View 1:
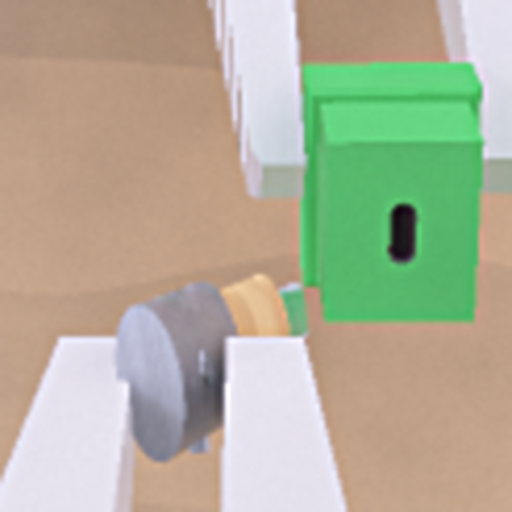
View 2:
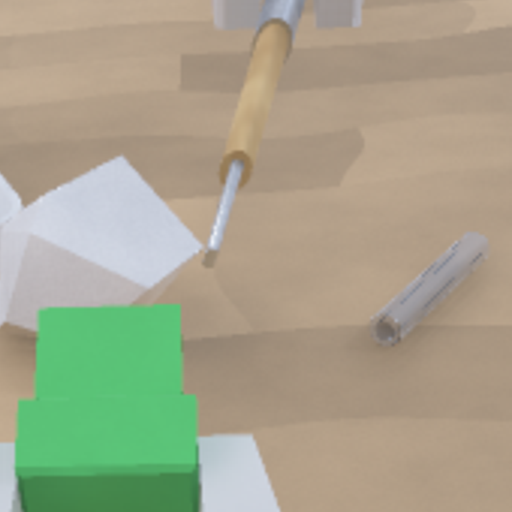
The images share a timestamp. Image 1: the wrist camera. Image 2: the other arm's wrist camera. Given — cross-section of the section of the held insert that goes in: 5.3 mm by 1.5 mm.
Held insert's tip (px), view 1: [298, 310]
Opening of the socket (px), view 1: [402, 233]
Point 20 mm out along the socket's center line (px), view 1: [421, 306]
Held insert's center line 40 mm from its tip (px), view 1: [183, 368]
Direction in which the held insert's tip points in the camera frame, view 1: [0.26, -0.20, 0.94]
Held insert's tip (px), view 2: [209, 258]
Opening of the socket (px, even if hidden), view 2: [114, 364]
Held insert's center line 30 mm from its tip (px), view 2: [269, 55]
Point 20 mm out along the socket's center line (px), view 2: [115, 240]
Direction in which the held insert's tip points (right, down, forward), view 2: [-0.27, 0.92, -0.28]
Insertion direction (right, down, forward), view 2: [-0.01, 0.84, -0.55]
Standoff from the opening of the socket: 17.7 mm
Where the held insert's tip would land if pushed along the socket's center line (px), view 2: [213, 369]
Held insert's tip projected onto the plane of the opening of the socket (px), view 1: [290, 246]

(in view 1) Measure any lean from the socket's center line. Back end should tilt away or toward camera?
away

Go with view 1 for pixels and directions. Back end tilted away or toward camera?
toward

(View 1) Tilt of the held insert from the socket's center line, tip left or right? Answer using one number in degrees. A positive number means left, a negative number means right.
-12

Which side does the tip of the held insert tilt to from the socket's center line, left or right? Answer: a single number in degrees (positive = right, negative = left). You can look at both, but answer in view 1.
12

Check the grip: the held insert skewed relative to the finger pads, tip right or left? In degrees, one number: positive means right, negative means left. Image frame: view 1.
14

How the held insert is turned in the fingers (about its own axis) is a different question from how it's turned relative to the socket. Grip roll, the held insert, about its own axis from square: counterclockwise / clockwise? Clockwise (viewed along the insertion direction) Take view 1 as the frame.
Counterclockwise

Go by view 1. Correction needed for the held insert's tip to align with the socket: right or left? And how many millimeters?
Right, 11.5 mm
